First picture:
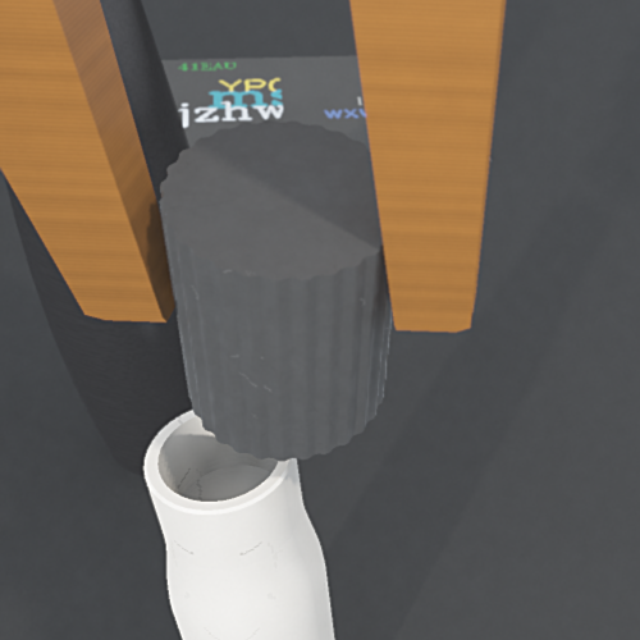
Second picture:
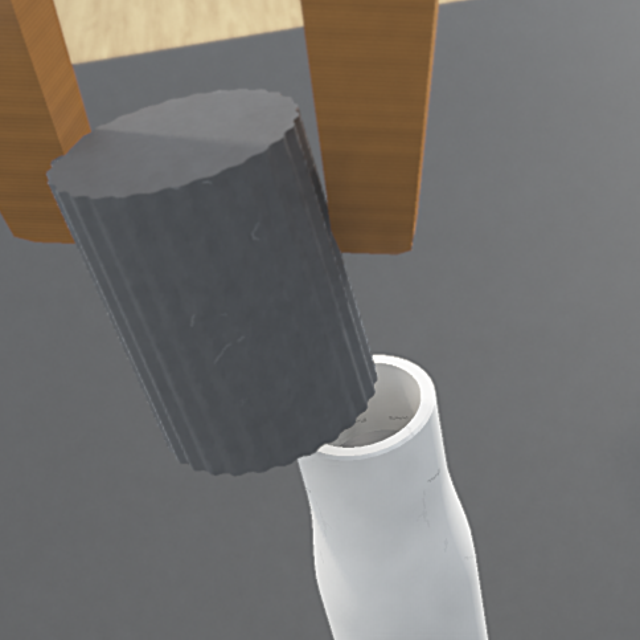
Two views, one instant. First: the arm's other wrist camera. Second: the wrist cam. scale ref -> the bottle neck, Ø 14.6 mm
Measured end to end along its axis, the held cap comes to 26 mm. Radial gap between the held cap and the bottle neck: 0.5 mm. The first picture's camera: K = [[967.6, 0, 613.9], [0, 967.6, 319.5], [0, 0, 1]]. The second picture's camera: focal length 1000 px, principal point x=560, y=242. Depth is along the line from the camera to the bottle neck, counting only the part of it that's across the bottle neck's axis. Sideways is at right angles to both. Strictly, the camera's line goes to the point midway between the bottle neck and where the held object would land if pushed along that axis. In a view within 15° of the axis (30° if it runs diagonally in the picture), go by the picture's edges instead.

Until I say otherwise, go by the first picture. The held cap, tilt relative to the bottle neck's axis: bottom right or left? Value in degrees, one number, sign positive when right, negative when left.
-3.4
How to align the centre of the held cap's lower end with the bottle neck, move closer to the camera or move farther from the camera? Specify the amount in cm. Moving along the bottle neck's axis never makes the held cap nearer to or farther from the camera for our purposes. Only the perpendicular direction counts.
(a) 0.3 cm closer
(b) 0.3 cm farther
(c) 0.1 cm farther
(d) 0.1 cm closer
a
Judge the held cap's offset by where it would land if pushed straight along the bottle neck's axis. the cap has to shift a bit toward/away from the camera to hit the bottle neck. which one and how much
toward, 3 mm
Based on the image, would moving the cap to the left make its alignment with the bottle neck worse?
No
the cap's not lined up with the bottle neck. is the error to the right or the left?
to the right
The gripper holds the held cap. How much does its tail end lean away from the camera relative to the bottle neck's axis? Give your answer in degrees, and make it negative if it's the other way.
-6.4
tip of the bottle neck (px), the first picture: x=220, y=453
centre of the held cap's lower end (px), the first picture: x=289, y=381
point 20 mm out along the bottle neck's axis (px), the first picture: x=188, y=316
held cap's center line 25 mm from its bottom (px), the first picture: x=286, y=207
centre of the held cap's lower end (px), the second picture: x=273, y=400
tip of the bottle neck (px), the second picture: x=361, y=402
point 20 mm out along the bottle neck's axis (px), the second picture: x=324, y=237
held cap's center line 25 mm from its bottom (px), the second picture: x=182, y=155
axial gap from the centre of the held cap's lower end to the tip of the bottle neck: 0.6 cm
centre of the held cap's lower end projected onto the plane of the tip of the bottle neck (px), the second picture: x=286, y=446
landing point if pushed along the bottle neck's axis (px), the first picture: x=294, y=418
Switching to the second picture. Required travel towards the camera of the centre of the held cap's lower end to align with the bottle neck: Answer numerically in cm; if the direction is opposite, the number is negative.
-0.3
